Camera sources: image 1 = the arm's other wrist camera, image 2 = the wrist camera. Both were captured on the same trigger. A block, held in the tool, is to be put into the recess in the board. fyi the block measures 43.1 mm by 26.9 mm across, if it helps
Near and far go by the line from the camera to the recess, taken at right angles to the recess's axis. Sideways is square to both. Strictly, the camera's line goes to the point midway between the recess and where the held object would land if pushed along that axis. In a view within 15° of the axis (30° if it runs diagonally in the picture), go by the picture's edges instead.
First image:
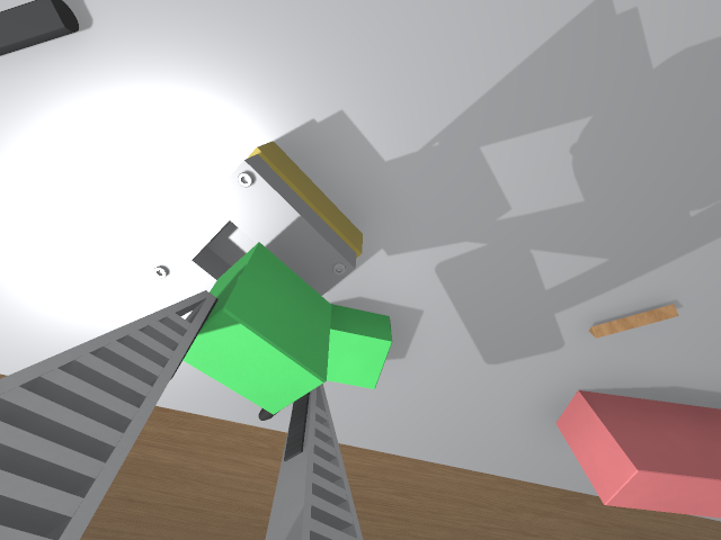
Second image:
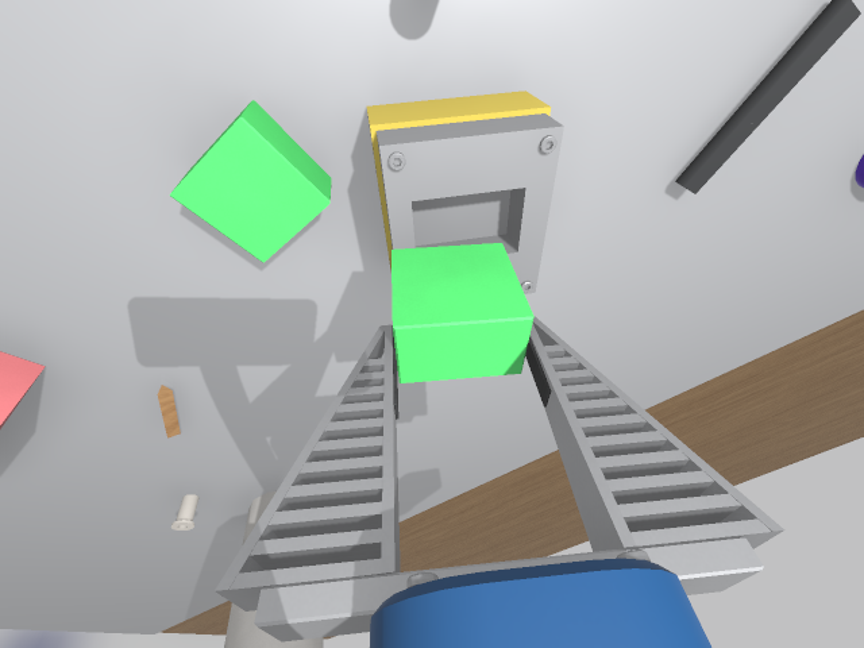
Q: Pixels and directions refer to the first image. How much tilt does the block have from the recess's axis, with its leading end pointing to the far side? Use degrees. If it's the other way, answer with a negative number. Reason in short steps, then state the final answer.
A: If it were straight, the block would be seen about 35° from end-on
It's seen about 37° from end-on
Its rear end leans 37 - 35 = 2° to the far side, so its leading end points to the near side
Answer: -2
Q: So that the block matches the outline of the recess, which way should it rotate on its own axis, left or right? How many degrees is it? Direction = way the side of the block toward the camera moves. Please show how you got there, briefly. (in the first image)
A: Across its leading end, its midline runs from [239, 261] to [310, 318]
Matched to the recess, that would run from [238, 262] to [311, 317]
So it's rolled about 2° right
Answer: 2° left
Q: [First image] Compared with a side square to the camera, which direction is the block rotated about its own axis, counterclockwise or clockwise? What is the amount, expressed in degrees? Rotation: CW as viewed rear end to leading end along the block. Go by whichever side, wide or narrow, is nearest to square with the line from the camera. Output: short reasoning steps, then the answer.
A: Across its leading end, its midline runs from [239, 261] to [310, 318]
Square to the camera, that would run from [229, 277] to [321, 304]
So it's rolled about 27° clockwise
Answer: 27° clockwise
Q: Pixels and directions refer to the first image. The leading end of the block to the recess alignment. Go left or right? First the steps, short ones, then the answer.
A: Leading end at [277, 291], recess at [249, 273]
Gap along the axis ≈ 13.7 mm
Pushed straight in, it lands at [284, 276]
Its miss has a component of 31.6 px right
Scale that way ≈ 2.12 px/mm
Offset = 31.6 / 2.12 = 14.9 mm
Answer: Left
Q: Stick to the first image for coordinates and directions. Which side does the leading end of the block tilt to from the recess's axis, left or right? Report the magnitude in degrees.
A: 4° left
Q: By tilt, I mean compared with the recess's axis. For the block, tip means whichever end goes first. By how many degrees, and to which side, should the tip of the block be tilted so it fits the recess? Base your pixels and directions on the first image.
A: 4° to the right
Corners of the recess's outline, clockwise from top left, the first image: [229, 220], [305, 286], [266, 319], [191, 260]
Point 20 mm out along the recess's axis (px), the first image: [234, 295]
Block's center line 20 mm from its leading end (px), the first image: [267, 320]
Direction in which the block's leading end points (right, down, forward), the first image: [-0.04, -0.51, 0.86]
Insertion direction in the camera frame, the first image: [0.02, -0.46, 0.89]
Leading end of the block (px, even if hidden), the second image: [446, 273]
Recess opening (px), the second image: [468, 228]
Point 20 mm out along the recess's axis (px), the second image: [481, 254]
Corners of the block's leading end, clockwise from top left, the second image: [393, 250], [499, 243], [493, 294], [398, 301]
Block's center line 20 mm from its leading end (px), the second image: [452, 304]
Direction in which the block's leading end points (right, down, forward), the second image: [-0.09, -0.67, 0.73]
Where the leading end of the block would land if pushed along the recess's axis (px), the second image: [440, 256]
